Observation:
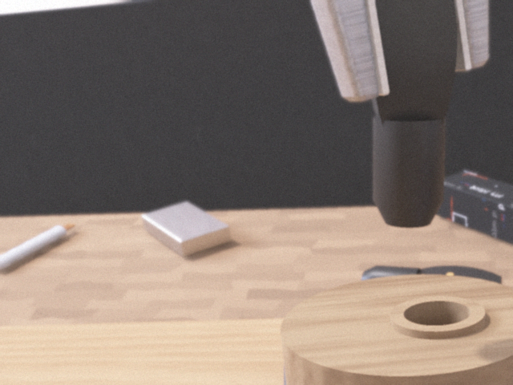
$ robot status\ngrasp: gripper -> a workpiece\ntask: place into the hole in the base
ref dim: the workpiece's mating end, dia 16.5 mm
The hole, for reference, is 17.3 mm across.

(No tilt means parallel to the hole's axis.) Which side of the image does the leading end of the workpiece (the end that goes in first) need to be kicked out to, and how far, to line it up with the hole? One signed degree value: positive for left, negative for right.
-5°
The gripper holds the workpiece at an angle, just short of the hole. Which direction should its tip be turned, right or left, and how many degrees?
Right, 5 degrees
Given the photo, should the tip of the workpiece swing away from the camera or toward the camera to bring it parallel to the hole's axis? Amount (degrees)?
Away, 2 degrees
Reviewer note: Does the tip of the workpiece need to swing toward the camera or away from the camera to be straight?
The tip needs to swing 2° away from the camera.
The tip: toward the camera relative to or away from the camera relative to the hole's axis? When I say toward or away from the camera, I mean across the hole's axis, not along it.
Toward
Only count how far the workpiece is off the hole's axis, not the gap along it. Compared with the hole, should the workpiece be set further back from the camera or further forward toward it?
Further back
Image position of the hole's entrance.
[436, 312]
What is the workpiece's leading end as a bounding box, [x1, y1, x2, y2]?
[384, 217, 430, 228]
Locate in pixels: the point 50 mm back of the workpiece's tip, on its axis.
[410, 7]
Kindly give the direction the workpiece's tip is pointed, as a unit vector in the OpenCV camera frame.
[0.02, 0.98, 0.20]
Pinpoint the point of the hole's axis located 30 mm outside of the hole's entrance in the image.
[429, 201]
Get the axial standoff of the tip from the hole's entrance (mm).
29 mm
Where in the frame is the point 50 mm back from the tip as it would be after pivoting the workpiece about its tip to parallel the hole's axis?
[391, 8]
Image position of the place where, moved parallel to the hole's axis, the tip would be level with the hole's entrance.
[416, 335]
